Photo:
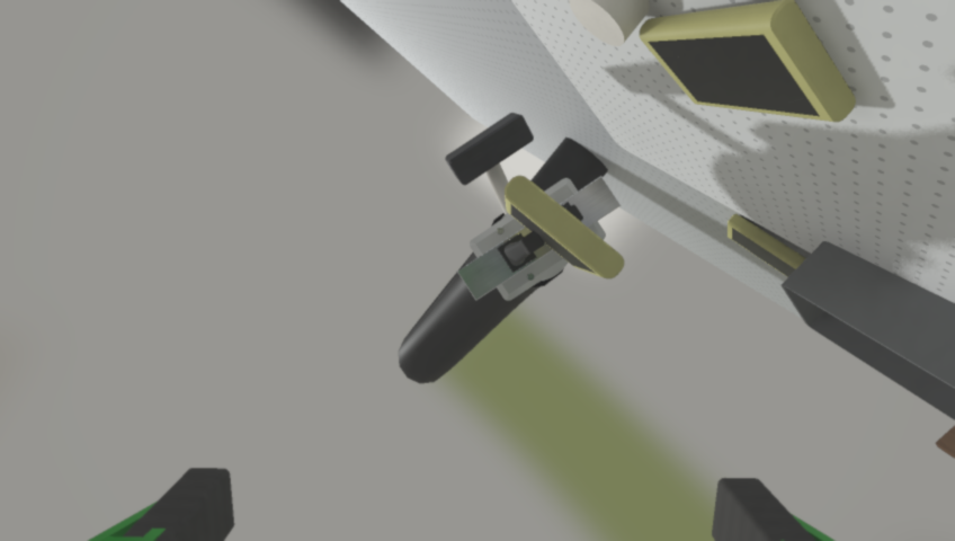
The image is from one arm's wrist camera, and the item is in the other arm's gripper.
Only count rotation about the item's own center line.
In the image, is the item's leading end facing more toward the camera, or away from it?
toward
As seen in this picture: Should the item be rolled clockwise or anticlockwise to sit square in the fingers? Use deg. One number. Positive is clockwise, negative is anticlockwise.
17
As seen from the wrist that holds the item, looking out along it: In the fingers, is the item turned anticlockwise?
no
